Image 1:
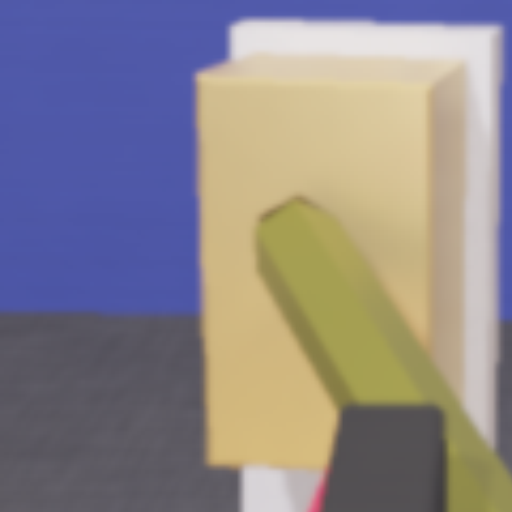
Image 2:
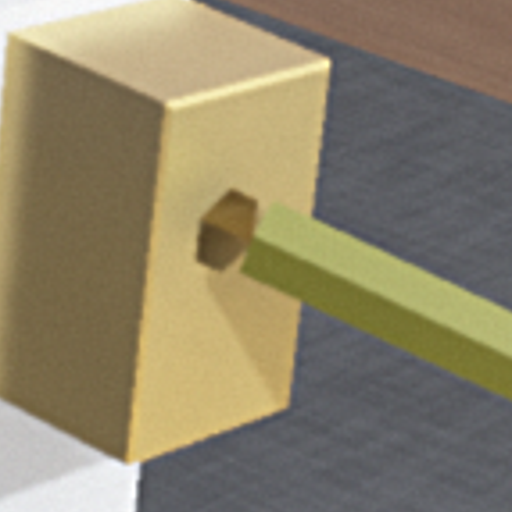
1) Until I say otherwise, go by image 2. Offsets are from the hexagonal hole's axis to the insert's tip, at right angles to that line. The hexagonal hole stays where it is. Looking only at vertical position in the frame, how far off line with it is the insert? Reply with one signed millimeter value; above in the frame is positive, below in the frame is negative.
+1 mm
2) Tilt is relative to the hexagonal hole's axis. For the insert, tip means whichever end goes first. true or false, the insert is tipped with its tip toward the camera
true
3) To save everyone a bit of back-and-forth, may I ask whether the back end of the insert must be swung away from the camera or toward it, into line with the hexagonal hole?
Toward
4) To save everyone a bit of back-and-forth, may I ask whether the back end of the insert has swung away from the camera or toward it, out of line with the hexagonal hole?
Away
